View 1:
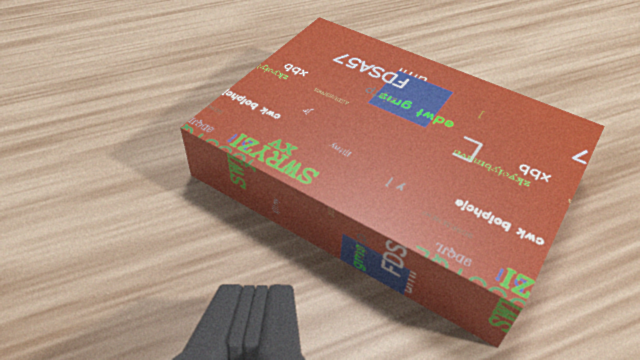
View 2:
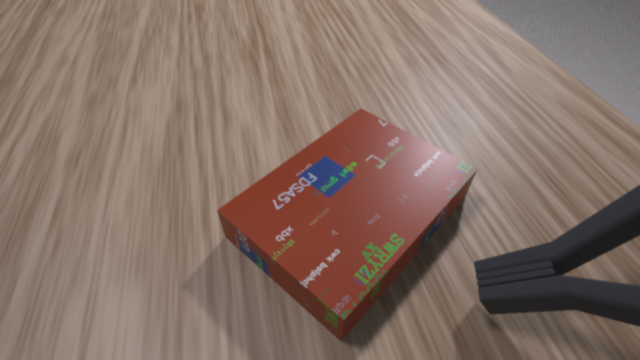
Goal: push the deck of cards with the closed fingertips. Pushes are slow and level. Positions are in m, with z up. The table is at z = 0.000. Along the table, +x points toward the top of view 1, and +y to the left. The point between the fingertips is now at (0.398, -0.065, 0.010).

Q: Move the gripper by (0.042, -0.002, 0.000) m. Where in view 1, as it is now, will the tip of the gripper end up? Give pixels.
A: (278, 161)

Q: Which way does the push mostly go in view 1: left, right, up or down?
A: up

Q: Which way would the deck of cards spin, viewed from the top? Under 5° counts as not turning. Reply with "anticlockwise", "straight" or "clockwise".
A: clockwise

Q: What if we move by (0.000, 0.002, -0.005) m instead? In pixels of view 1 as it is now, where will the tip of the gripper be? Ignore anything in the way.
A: (247, 321)

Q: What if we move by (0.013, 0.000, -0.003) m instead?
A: (261, 264)
